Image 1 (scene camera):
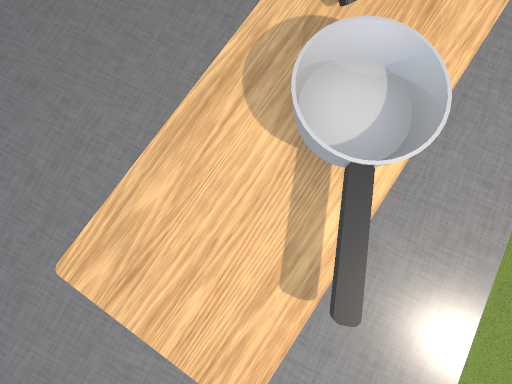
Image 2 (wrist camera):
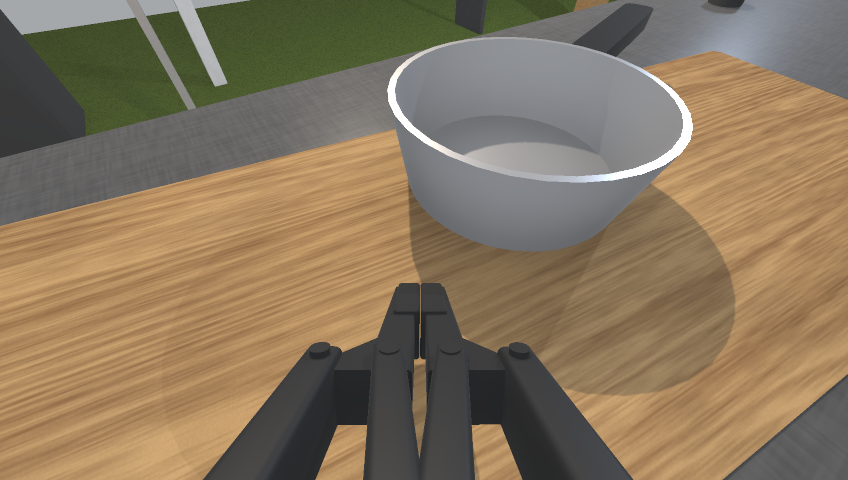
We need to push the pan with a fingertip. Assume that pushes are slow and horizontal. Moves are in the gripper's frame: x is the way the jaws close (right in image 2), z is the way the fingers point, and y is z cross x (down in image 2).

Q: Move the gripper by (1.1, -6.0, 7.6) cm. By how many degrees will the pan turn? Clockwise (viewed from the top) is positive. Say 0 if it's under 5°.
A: 24

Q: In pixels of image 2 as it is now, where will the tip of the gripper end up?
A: (441, 148)

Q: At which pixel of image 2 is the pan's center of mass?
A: (524, 137)

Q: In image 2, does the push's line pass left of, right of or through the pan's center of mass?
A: Left of it
